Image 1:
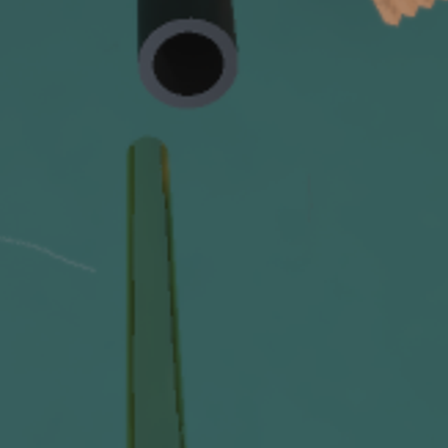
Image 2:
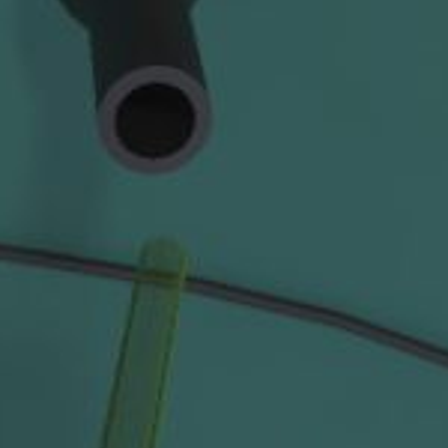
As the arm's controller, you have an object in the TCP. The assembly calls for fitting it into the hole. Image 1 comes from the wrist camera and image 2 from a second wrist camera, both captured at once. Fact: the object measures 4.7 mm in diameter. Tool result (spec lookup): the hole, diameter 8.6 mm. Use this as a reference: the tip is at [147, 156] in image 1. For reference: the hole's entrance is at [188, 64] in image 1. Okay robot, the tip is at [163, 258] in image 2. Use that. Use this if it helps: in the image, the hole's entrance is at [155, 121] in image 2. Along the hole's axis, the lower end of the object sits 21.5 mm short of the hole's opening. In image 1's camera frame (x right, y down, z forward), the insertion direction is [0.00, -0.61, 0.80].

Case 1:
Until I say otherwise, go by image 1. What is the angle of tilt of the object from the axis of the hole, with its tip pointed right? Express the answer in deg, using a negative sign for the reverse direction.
-1

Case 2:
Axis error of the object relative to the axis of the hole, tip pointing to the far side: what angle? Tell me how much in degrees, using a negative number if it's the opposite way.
9

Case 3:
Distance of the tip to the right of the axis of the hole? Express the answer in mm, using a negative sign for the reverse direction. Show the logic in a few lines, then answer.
Tip at [147, 156], hole at [188, 64]
Gap along the axis ≈ 21.5 mm
Pushed straight in, it lands at [146, 65]
Its miss has a component of 41.4 px left
Scale that way ≈ 8.23 px/mm
Offset = 41.4 / 8.23 = 5.0 mm
Answer: -5.0
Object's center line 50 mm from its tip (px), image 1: [154, 379]
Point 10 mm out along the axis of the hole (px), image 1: [190, 104]
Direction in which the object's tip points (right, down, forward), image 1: [-0.01, -0.48, 0.88]
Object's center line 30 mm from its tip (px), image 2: [134, 416]
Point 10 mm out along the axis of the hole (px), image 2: [161, 161]
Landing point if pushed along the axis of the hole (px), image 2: [150, 165]

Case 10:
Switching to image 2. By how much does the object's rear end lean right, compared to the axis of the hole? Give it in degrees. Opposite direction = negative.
-8

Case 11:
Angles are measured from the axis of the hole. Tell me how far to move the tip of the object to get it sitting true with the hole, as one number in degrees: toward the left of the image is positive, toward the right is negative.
8°
